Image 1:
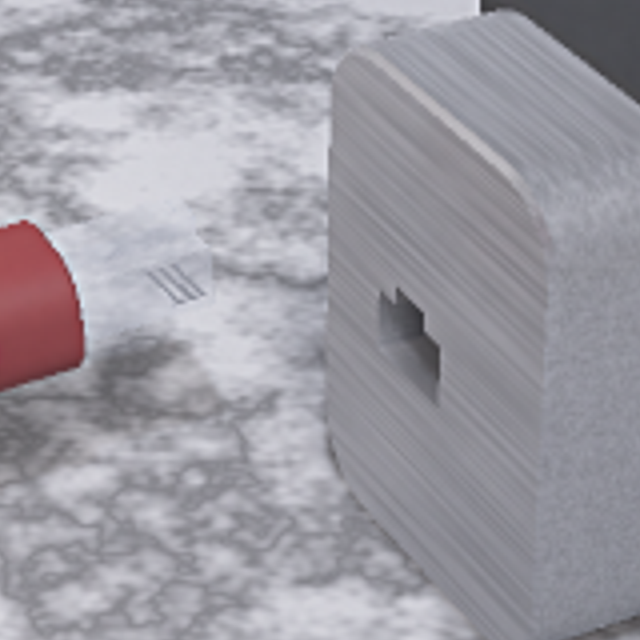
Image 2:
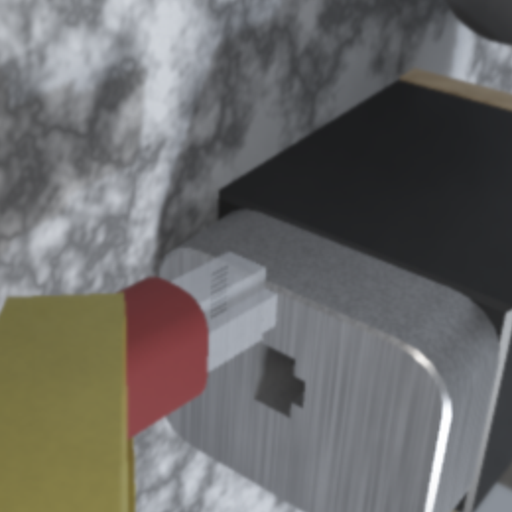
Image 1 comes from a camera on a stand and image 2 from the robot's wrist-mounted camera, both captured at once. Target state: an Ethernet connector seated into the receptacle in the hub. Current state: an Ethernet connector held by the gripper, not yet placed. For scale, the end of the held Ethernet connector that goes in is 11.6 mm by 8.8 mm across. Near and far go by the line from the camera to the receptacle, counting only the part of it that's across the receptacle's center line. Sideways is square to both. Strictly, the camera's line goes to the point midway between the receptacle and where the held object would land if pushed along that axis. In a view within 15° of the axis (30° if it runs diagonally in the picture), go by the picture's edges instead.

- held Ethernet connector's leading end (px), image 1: (192, 250)
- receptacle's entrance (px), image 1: (408, 348)
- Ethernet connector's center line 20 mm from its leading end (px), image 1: (10, 305)
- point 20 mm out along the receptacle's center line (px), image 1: (227, 400)
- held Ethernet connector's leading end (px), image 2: (247, 294)
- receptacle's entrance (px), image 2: (274, 379)
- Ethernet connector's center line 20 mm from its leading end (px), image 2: (147, 350)
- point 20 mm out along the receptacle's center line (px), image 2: (198, 446)
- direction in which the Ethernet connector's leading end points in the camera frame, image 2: [0.72, -0.30, 0.63]
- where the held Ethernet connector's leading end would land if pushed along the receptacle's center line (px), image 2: (293, 259)
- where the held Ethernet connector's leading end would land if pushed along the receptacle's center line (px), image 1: (295, 223)

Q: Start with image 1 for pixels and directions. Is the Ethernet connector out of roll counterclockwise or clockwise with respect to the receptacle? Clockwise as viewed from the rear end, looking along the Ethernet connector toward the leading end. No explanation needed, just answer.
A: counterclockwise

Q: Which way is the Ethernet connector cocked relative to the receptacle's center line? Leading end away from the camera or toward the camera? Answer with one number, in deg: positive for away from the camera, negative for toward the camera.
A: -5.4

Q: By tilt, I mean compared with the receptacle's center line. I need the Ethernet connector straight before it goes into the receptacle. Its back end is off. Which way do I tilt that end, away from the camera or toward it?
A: Toward the camera.

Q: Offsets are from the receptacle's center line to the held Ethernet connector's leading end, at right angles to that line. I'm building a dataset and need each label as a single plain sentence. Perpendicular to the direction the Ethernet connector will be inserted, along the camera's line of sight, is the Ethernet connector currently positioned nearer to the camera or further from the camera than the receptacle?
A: It is positioned further from the camera.

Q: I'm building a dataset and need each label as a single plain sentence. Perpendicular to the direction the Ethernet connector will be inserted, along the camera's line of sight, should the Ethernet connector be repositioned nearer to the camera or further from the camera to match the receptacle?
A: It should be repositioned nearer to the camera.

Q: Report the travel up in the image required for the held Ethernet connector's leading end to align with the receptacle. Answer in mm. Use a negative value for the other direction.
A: -15.3

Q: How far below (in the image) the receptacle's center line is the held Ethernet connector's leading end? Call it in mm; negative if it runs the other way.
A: -15.3

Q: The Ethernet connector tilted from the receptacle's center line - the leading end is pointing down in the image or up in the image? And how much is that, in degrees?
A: up, 1.9 deg

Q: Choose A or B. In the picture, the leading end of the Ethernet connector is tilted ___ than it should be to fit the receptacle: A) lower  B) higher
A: B

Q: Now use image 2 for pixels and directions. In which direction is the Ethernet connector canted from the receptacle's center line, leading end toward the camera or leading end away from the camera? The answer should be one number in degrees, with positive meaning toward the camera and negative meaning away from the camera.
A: 0.0
